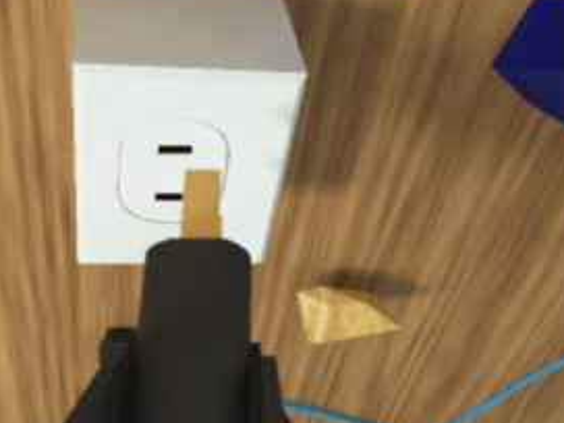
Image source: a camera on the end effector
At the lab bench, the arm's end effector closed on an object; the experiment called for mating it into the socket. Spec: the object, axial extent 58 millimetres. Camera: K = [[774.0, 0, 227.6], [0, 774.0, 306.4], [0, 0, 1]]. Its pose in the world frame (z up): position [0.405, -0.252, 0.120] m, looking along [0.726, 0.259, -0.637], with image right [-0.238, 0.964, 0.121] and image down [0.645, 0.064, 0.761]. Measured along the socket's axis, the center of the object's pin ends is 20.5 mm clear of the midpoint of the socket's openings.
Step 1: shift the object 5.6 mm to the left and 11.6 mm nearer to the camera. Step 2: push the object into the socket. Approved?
No. That move goes the wrong way. Tilt the object's tail end 9° to the right and 7° nearer to the camera, pivoting on its tip. Twist it 9° clockwise, as seen from its tail end. Shift the object 5.6 mm to the left and 11.6 mm further from the camera. Then push it straight in.
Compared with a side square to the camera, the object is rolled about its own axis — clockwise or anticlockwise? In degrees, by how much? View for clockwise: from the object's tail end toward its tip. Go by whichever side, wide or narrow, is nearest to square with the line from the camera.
anticlockwise, 5°
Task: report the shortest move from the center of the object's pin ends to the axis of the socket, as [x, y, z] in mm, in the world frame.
[12.7, -1.9, 0.0]
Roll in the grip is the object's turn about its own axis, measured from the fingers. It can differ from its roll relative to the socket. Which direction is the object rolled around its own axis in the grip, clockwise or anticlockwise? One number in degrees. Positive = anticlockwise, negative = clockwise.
0
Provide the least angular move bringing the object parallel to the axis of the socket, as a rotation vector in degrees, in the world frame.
[-6, -10, 0]
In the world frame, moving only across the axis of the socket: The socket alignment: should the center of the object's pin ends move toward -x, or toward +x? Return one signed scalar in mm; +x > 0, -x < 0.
12.7
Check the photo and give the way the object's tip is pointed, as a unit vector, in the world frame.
[-0.17, 0.11, -0.98]
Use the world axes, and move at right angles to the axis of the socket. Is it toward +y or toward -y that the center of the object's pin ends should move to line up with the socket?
-y
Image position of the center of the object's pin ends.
(204, 194)
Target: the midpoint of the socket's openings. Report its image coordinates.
(173, 174)
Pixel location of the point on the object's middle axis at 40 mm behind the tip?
(194, 393)
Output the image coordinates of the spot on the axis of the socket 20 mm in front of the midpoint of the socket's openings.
(180, 241)
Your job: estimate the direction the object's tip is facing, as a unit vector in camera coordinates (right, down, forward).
[0.03, -0.85, 0.53]
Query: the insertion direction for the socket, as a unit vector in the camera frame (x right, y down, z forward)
[-0.12, -0.76, 0.64]
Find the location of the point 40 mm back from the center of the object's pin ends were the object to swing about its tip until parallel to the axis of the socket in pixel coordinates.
(232, 373)
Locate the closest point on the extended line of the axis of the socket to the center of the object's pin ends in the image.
(181, 242)
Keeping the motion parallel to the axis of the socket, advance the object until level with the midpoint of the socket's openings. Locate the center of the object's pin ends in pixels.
(194, 125)
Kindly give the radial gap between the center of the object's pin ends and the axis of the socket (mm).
12.9 mm
